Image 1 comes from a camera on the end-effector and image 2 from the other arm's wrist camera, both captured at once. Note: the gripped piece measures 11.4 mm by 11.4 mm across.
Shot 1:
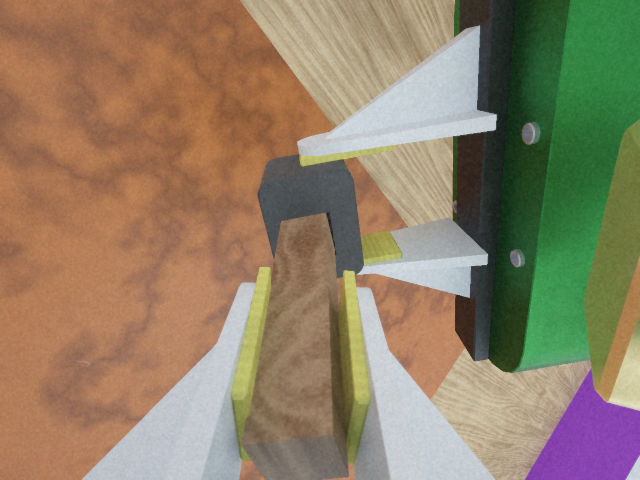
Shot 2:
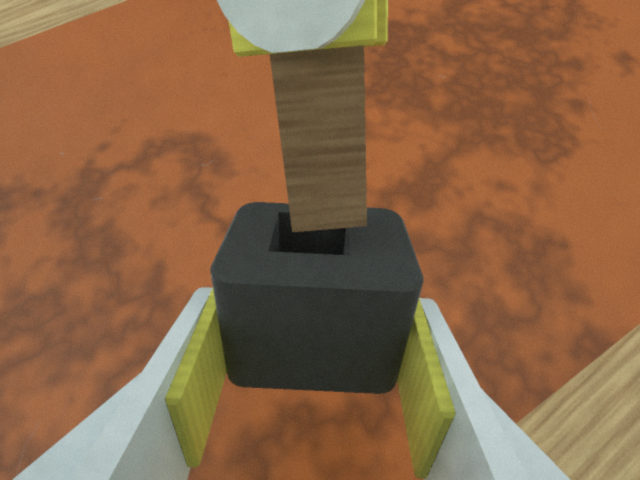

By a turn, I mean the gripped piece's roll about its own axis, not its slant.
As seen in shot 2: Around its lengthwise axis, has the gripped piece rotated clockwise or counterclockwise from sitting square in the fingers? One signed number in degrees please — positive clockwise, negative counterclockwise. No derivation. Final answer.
-16

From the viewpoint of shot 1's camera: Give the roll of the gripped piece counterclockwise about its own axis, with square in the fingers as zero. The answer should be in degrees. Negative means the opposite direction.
16

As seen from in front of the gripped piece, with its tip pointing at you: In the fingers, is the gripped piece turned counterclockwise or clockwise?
Clockwise

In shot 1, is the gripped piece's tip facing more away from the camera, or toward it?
Away
